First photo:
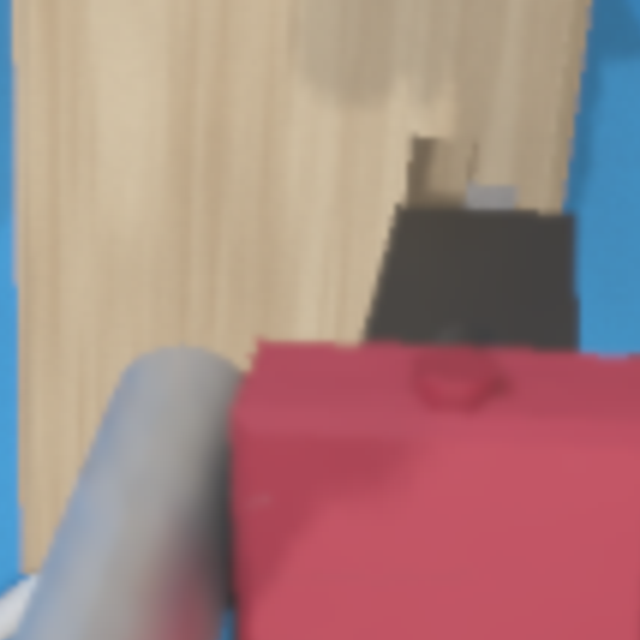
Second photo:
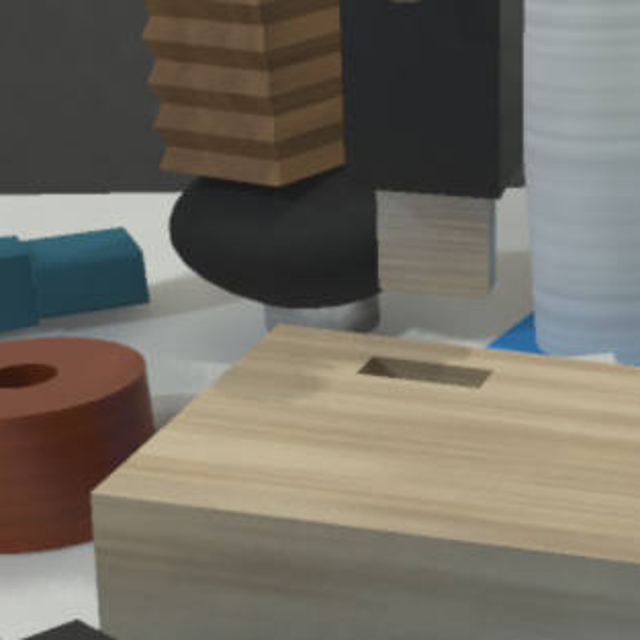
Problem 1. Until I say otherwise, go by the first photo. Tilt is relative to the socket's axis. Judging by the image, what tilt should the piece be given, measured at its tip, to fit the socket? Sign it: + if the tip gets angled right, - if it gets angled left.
-3°

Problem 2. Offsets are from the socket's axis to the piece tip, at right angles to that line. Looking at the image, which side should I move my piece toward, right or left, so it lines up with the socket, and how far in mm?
Left, 5.1 mm

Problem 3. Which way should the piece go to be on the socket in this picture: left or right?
left

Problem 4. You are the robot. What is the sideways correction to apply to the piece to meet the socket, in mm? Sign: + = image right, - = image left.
-5.1 mm

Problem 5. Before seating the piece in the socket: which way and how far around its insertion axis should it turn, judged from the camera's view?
clockwise 5°
